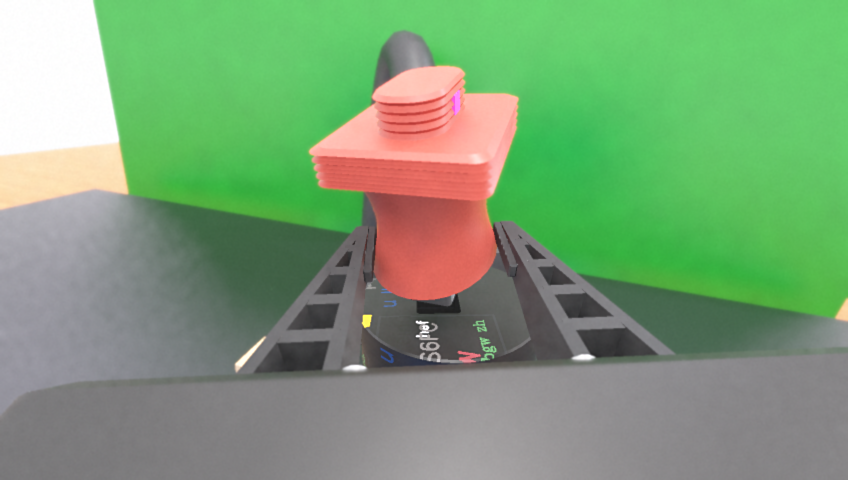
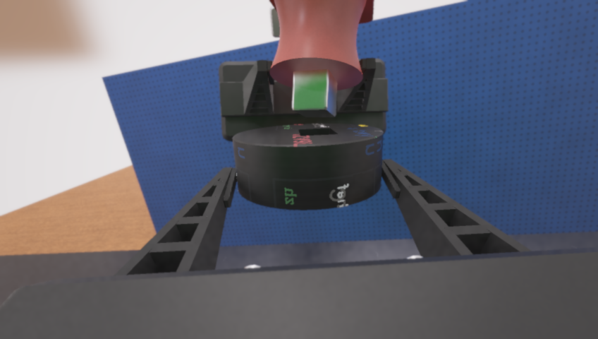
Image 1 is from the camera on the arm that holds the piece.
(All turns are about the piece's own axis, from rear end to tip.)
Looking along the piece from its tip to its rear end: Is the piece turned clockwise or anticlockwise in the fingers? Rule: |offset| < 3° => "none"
anticlockwise
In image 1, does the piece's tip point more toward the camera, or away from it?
away
